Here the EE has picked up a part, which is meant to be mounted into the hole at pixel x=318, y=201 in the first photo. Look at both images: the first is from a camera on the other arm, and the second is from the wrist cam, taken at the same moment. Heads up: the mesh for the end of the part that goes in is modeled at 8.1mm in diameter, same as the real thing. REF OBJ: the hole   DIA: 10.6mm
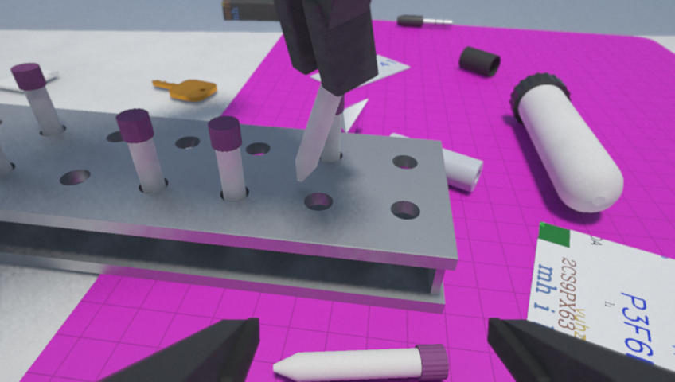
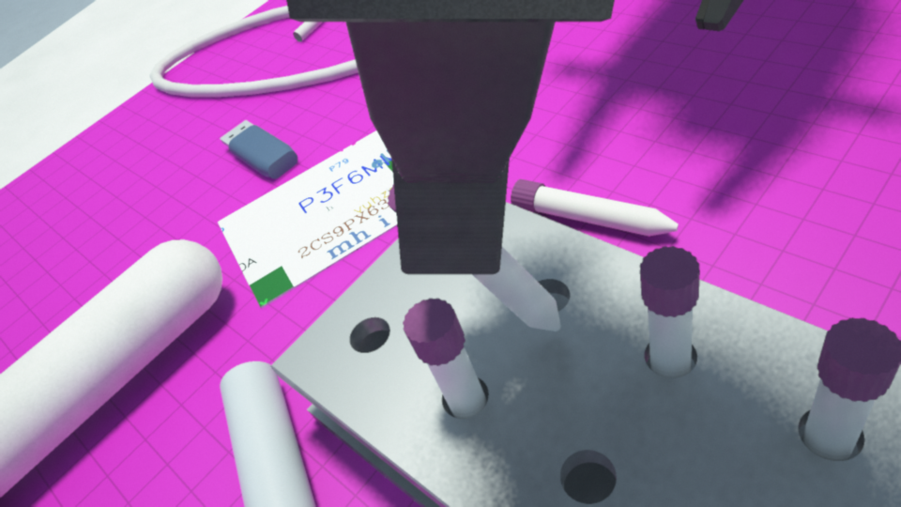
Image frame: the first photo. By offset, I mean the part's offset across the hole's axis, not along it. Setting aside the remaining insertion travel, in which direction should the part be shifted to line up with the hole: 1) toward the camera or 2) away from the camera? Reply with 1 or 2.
1
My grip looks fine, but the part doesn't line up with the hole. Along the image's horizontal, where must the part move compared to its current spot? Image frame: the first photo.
To the right of it.
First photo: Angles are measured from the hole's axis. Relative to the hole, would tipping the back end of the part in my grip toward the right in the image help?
No
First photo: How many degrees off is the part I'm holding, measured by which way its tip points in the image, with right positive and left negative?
-19°
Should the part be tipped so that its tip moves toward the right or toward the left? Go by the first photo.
Its tip should move toward the right.
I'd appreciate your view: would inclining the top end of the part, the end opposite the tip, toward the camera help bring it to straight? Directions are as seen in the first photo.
Yes
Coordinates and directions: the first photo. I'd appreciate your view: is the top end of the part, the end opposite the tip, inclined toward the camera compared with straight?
No
